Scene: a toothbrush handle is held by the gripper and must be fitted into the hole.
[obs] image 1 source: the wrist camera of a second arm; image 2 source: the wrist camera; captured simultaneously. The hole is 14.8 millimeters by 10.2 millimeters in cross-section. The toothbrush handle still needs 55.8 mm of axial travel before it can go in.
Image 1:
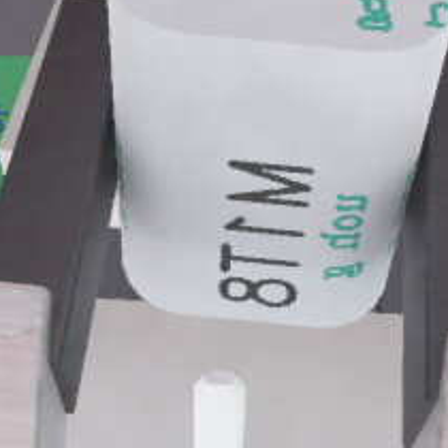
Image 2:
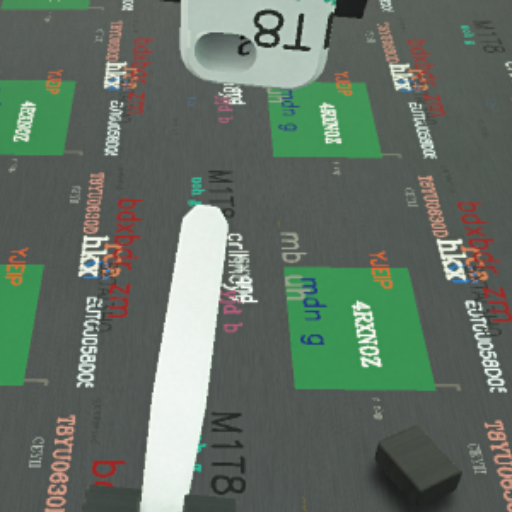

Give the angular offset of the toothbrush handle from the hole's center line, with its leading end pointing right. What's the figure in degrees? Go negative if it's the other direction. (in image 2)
-1

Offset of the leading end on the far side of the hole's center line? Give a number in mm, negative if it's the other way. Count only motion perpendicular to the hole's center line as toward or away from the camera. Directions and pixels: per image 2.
-3.1

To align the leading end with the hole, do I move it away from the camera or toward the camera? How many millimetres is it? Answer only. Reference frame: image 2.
away, 3.1 mm

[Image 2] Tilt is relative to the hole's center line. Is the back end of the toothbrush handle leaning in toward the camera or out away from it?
toward

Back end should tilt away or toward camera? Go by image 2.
away
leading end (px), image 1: (220, 377)
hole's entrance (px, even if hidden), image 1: (217, 178)
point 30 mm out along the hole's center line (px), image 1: (211, 286)
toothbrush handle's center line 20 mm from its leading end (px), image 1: (218, 433)
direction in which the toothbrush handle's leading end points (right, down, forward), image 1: [0.05, -0.75, -0.66]
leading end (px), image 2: (207, 211)
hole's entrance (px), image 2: (225, 52)
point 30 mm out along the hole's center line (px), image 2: (210, 136)
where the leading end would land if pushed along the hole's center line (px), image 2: (236, 43)
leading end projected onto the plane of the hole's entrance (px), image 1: (232, 197)
